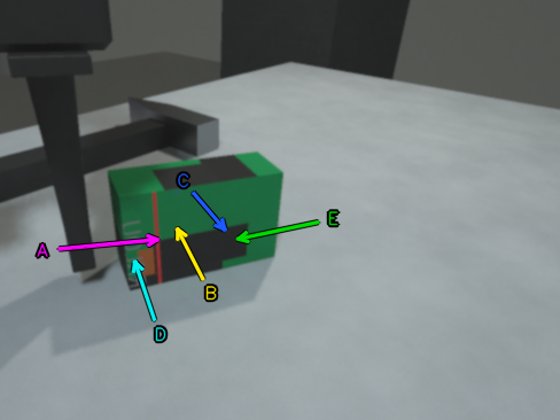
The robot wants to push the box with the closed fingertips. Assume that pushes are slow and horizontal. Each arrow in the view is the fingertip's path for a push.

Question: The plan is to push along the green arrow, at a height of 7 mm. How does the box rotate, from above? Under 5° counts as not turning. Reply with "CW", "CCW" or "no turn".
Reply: no turn

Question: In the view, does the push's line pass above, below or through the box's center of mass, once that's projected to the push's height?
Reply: Through it
